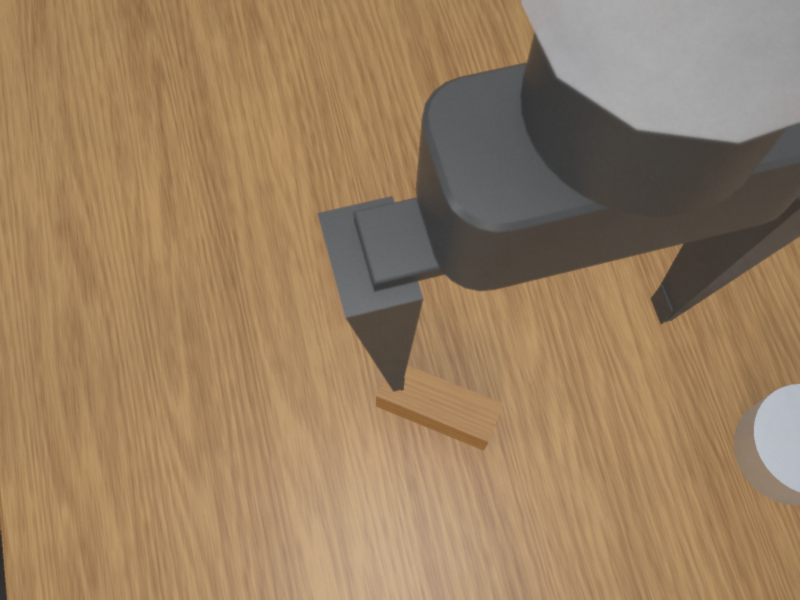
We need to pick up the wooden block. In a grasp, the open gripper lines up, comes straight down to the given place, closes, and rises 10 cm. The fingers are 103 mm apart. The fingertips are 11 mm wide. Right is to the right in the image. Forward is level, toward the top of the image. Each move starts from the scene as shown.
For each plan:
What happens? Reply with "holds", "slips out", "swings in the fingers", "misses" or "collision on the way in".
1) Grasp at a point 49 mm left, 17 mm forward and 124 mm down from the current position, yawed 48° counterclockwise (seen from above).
holds
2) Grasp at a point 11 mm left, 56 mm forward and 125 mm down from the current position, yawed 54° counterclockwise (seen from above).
collision on the way in
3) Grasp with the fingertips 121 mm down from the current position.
slips out
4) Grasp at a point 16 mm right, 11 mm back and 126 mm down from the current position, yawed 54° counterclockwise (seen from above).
misses
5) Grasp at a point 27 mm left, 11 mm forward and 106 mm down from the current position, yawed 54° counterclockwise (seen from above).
misses
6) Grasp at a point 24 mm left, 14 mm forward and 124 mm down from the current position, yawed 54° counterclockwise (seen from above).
holds
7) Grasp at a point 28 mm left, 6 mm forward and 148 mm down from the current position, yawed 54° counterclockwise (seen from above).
collision on the way in
